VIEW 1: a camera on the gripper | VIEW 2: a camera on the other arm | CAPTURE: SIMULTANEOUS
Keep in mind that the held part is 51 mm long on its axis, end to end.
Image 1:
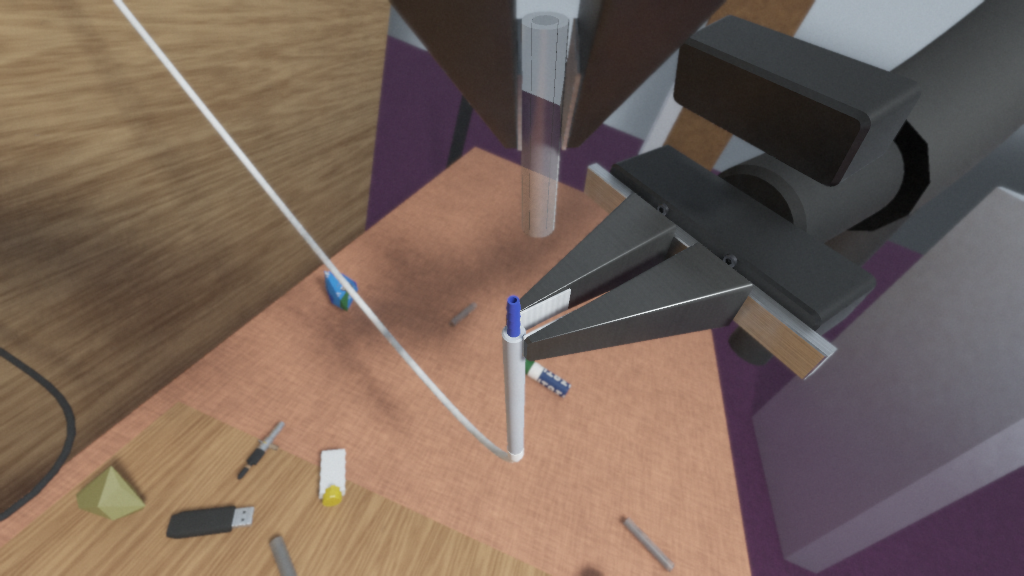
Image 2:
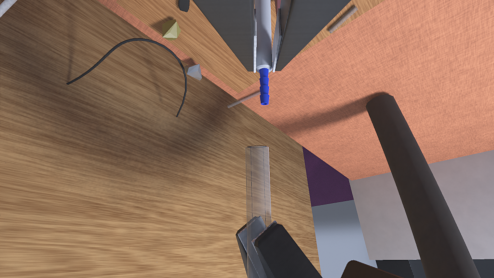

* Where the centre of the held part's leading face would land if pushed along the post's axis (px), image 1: (535, 277)
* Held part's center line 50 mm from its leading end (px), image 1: (544, 28)

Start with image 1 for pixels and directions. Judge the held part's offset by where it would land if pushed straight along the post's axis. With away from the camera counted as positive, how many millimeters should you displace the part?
-9.1 mm

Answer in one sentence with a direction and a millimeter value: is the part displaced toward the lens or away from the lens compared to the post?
It is displaced 9.1 mm away from the lens.

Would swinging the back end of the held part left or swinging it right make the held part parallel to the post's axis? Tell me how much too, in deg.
0°

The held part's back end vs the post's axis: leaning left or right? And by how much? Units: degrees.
0°
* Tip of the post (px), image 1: (513, 300)
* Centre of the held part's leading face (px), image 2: (256, 146)

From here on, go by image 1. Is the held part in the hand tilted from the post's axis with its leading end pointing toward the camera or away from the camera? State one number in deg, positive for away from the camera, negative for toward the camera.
1

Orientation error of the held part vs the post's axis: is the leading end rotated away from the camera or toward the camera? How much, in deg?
Away, 1°
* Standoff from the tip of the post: 20.8 mm
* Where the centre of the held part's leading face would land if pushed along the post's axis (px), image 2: (256, 95)
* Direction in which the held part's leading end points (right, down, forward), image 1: [0.01, 0.64, 0.76]
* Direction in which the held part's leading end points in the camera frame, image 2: [-0.02, -0.99, 0.16]
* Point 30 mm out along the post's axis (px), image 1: (512, 223)
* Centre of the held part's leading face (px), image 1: (537, 227)
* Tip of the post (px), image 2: (264, 103)
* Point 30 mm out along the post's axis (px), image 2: (266, 171)
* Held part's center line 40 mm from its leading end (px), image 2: (260, 259)
